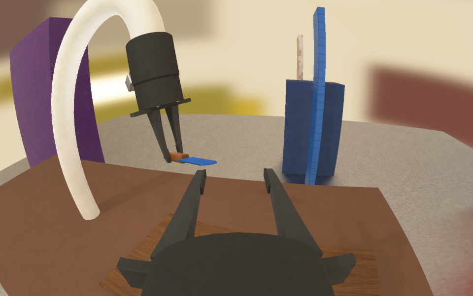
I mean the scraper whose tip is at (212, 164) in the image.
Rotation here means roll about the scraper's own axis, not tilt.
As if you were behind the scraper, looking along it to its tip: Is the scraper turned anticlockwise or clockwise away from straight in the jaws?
anticlockwise

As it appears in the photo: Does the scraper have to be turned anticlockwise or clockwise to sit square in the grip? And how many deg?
anticlockwise, 11°

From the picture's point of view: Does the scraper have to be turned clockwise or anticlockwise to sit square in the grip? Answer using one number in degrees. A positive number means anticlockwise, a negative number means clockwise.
11

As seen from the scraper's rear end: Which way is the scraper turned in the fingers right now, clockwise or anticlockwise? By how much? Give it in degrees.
anticlockwise, 11°
